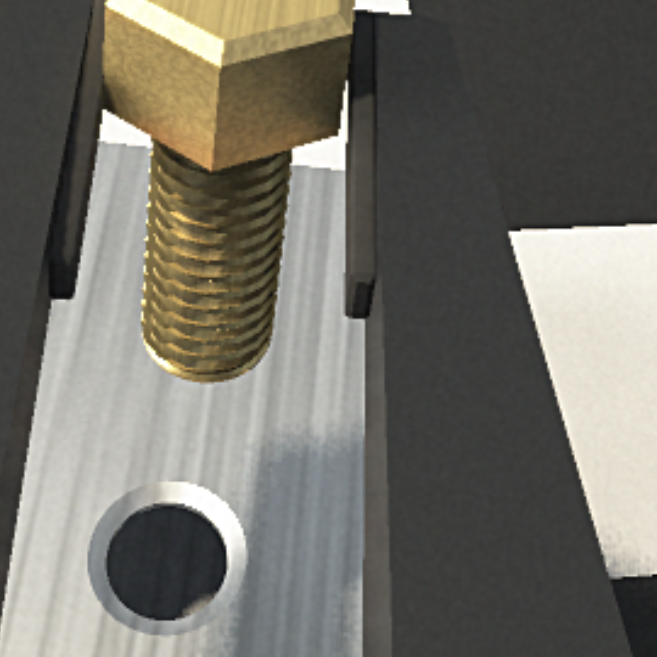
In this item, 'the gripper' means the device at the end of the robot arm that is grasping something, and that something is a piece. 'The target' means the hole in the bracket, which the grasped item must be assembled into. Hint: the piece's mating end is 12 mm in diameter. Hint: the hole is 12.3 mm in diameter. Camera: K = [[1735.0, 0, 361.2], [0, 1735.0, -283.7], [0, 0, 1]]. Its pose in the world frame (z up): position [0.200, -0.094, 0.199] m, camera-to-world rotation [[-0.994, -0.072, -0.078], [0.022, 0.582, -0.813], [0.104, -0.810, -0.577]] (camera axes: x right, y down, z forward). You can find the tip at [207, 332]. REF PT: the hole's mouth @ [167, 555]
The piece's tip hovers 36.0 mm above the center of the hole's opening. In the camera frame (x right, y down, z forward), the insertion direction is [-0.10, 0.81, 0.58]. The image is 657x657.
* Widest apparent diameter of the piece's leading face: 129 px
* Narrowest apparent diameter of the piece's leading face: 103 px
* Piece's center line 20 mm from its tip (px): [220, 167]
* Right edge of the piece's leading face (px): [271, 335]
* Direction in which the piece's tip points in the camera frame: [-0.10, 0.86, 0.49]
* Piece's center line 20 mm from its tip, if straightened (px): [219, 185]
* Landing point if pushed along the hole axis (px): [188, 546]

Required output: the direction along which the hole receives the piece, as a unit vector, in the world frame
[0.00, 0.00, -1.00]

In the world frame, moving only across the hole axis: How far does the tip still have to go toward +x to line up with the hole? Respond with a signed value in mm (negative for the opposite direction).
2.0

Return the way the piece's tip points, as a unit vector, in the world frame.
[0.00, 0.10, -0.99]

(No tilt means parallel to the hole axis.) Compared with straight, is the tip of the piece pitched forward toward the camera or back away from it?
The tip is pitched forward toward the camera.

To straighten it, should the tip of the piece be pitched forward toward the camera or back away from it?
The tip should be pitched back away from the camera.

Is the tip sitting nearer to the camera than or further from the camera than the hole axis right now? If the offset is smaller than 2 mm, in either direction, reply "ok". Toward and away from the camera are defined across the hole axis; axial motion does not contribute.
ok

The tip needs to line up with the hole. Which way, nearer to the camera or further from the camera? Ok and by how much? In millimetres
1.0 mm nearer
